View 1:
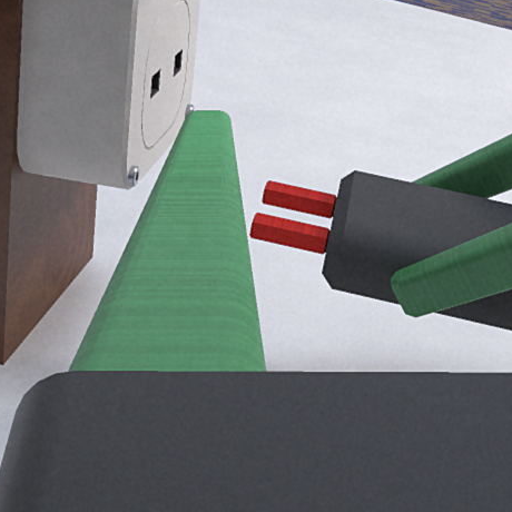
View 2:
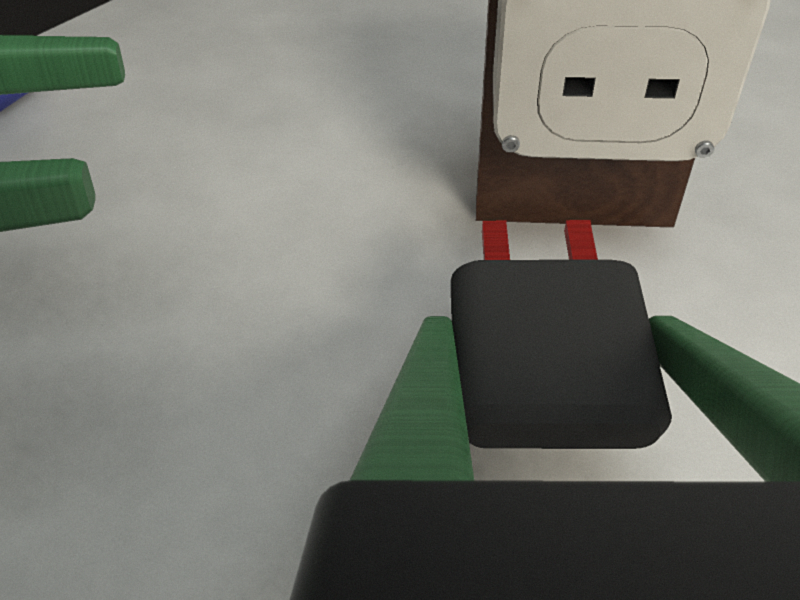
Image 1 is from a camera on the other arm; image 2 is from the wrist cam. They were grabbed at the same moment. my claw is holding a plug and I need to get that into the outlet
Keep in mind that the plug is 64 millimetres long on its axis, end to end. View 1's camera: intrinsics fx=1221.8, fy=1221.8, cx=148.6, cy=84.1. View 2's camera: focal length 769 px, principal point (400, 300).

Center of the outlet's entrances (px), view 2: (620, 87)
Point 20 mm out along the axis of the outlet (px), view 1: (243, 84)
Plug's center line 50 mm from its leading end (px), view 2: (556, 381)
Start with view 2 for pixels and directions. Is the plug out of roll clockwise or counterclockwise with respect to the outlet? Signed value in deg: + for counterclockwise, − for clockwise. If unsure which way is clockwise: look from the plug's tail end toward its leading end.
0
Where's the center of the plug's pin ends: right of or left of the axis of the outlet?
Left
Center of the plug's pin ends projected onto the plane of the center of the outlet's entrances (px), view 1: (136, 186)
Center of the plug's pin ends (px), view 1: (258, 207)
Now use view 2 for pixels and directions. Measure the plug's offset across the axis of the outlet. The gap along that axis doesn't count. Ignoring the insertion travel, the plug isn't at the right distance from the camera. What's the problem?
It's too far from the camera.
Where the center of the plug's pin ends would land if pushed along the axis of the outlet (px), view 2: (531, 157)
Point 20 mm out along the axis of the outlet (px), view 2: (629, 129)
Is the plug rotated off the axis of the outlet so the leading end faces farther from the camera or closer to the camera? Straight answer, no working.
Closer
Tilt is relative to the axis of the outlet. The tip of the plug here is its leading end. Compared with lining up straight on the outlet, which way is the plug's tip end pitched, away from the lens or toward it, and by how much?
Toward the lens, 5°
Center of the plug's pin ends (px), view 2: (535, 224)
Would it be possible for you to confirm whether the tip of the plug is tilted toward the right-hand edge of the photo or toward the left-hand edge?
It is tilted toward the left-hand edge.
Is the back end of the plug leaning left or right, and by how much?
Right, 2°
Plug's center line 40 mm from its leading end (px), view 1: (426, 245)
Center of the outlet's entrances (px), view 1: (167, 72)
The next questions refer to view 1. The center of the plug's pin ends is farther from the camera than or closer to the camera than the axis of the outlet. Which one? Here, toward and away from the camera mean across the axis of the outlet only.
Closer
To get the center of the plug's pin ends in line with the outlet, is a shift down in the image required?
No
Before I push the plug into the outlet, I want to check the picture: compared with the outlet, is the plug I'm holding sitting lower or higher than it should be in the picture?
lower
